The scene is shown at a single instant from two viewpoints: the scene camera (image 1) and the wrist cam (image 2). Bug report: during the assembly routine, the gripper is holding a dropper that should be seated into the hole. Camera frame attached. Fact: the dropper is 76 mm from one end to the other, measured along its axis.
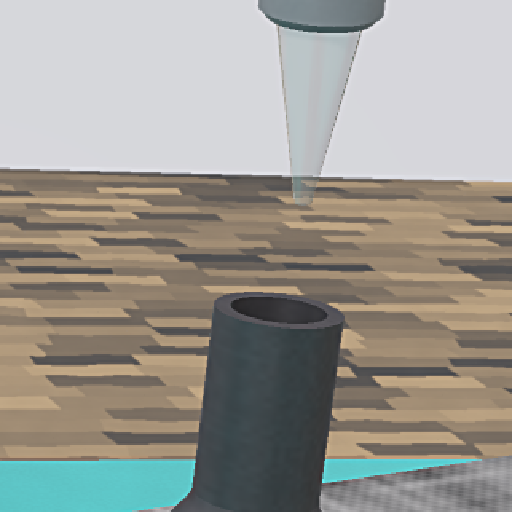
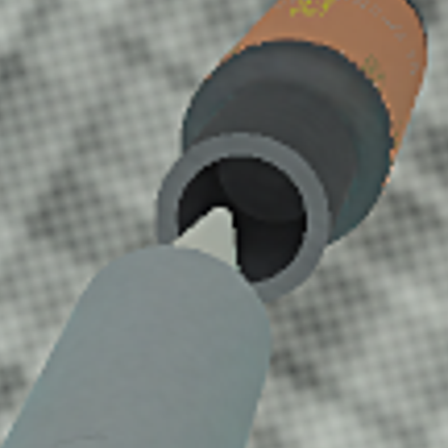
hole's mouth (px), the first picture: [278, 309]
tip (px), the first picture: [302, 202]
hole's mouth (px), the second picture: [241, 219]
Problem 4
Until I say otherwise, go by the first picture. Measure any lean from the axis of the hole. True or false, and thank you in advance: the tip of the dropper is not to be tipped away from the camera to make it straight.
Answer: True
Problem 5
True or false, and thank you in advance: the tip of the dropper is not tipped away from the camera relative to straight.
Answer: False
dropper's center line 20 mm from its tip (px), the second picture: [173, 335]
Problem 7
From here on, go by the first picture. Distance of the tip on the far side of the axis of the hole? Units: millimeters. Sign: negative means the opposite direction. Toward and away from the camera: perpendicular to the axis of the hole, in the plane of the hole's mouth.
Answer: 2.6
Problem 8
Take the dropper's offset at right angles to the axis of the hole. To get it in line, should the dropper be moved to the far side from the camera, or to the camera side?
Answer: To the camera side, 2.6 mm.
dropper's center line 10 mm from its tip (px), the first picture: [311, 110]
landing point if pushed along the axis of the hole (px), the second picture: [242, 184]
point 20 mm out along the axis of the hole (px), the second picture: [197, 291]
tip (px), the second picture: [219, 219]
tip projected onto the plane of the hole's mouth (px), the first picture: [289, 304]
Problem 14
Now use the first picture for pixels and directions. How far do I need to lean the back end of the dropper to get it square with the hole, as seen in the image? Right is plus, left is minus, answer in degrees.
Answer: 2°
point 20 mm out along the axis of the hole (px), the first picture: [302, 122]
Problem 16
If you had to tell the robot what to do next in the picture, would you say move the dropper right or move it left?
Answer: I'd say move it left.
